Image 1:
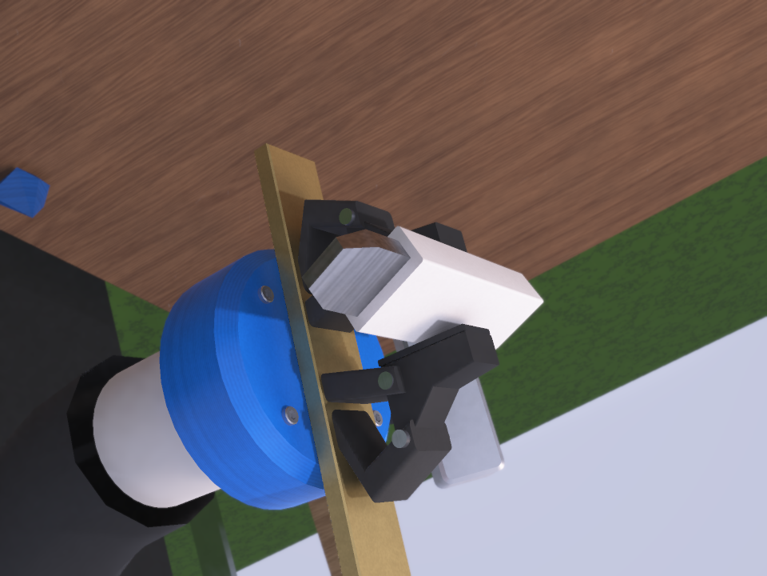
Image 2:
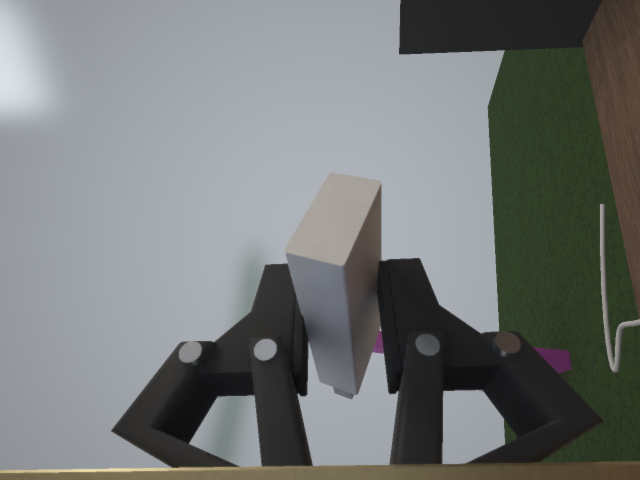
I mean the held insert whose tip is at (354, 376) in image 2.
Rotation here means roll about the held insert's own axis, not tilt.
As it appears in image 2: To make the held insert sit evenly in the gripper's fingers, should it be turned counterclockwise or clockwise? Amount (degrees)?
counterclockwise, 22.1°
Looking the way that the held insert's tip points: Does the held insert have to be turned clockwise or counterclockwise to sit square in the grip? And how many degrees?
counterclockwise, 22.1°
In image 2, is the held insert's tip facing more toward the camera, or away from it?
away
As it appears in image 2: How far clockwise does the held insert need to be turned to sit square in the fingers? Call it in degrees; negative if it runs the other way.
-22.1
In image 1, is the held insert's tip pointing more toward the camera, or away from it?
toward
